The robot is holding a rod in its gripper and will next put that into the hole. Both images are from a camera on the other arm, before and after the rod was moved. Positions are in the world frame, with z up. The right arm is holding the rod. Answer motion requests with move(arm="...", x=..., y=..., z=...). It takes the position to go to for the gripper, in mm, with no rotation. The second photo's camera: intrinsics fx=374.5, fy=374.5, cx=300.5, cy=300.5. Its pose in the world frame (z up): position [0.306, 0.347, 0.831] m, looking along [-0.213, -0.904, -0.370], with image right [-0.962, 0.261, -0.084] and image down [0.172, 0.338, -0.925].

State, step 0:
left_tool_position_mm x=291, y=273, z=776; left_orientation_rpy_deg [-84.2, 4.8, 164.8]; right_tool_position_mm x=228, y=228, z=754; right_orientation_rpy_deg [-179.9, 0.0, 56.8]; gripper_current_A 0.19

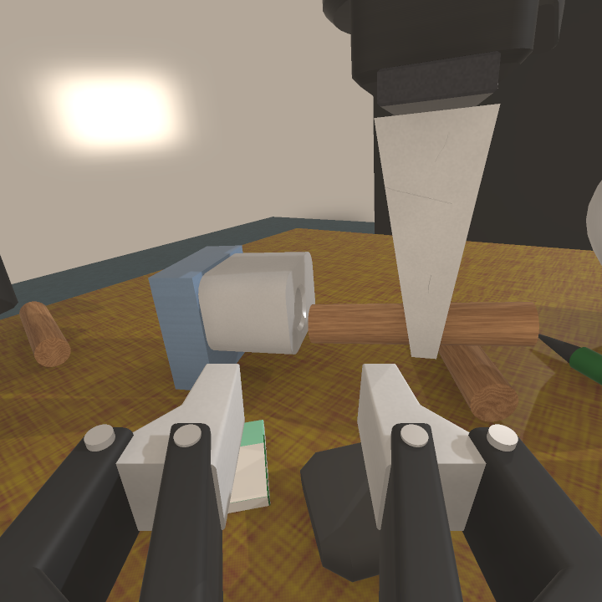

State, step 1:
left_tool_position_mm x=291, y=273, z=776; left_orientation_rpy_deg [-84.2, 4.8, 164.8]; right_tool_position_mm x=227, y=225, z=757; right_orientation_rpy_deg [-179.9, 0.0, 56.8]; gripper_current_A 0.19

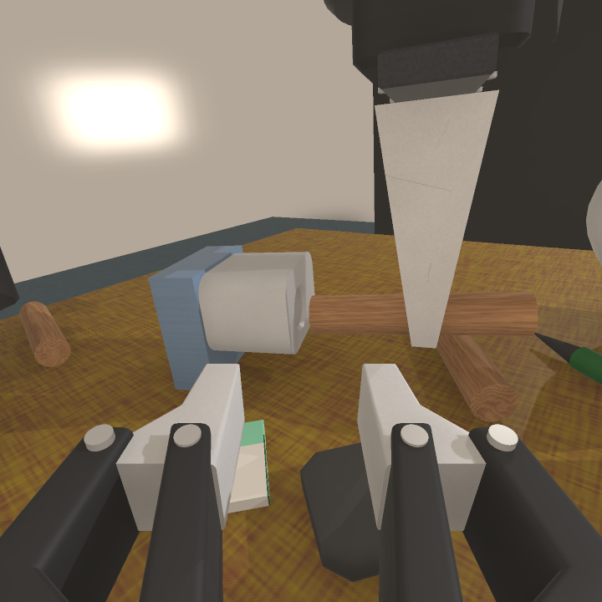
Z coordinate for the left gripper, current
776 mm
